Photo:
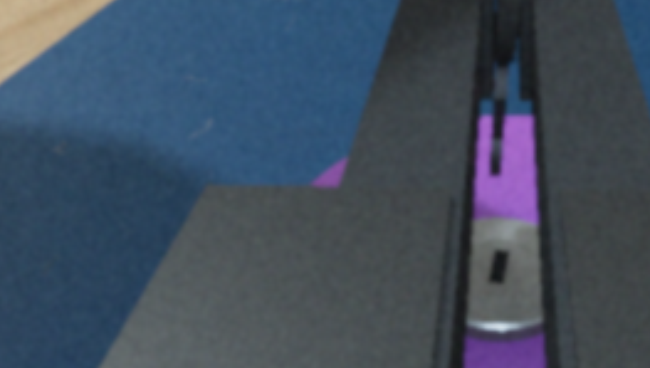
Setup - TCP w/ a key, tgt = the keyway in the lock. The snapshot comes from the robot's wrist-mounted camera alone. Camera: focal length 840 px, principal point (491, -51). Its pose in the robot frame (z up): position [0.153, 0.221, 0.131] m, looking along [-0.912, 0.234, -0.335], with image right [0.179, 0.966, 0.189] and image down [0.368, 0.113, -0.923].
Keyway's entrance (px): (499, 266)
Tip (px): (494, 172)
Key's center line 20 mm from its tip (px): (502, 66)
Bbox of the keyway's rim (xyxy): [488, 249, 509, 284]
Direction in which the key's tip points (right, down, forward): [-0.06, 0.95, 0.32]
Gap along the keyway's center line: 0.87 cm
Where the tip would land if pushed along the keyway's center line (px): (494, 216)
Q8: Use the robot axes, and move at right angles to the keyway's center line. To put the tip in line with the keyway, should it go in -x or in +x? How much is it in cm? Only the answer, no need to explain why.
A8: +x, 1.28 cm
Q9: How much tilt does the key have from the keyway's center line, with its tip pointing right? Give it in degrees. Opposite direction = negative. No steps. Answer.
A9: -3
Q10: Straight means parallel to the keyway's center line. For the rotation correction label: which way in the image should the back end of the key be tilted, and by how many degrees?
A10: Left, 3°
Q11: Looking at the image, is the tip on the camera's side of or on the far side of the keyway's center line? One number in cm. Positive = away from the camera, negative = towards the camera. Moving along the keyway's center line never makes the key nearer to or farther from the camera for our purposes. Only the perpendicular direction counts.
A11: +1.28
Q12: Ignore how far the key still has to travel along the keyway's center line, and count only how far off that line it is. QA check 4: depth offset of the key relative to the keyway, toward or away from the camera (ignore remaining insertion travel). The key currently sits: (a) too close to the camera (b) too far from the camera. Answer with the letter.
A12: b
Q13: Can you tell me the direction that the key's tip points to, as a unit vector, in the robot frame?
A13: [0.04, 0.12, -0.99]
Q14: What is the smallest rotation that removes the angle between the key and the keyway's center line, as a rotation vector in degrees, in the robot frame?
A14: [3, -1, 0]
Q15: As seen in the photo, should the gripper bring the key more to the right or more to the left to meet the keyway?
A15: It should bring it more to the right.
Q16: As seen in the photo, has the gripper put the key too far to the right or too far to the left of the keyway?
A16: It has put it too far to the left.
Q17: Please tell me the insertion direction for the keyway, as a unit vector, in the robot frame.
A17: [0.06, 0.17, -0.98]
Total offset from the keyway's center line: 1.29 cm
